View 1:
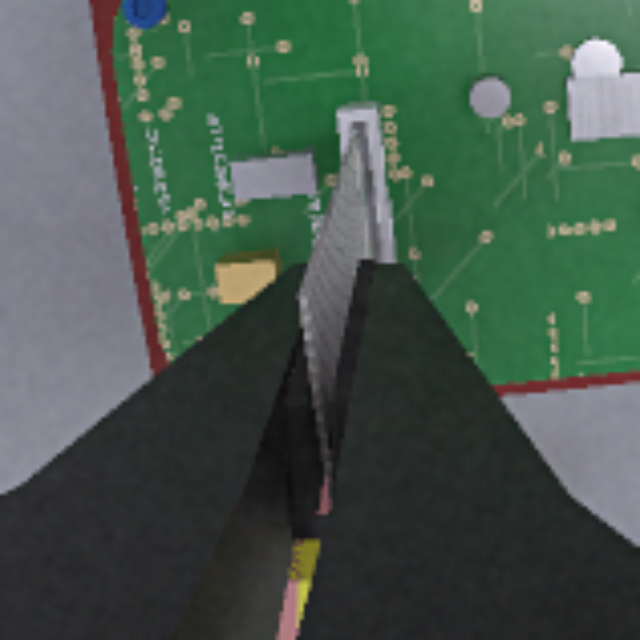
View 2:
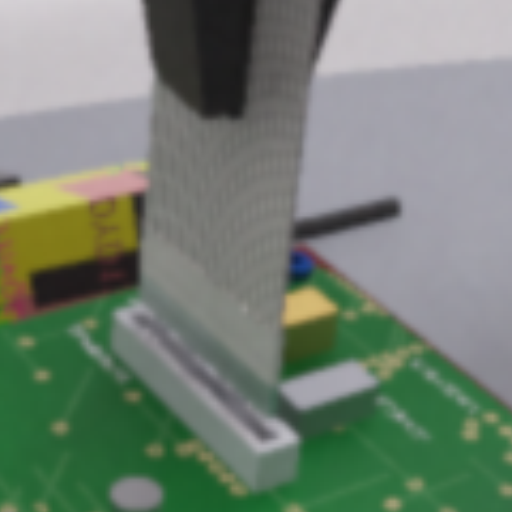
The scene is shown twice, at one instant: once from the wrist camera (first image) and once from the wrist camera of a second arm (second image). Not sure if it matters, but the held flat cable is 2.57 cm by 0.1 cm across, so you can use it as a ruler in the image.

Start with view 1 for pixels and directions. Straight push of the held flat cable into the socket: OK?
Yes. It's lined up and straight, so guide it straight in.
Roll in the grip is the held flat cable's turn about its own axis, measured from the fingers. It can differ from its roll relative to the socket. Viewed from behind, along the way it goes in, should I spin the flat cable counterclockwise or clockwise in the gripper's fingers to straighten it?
clockwise
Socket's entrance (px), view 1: [370, 226]
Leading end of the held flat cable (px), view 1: [367, 231]
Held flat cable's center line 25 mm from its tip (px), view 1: [354, 300]
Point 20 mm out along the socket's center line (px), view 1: [360, 277]
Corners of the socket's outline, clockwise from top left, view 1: [350, 123], [365, 121], [389, 324], [374, 325]
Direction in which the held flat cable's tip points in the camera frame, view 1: [0.00, -0.29, 0.96]
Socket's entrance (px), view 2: [200, 372]
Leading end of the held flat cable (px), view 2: [203, 356]
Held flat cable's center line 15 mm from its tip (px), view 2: [212, 230]
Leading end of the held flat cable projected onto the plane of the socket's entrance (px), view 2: [202, 371]
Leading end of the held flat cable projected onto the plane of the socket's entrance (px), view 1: [368, 226]
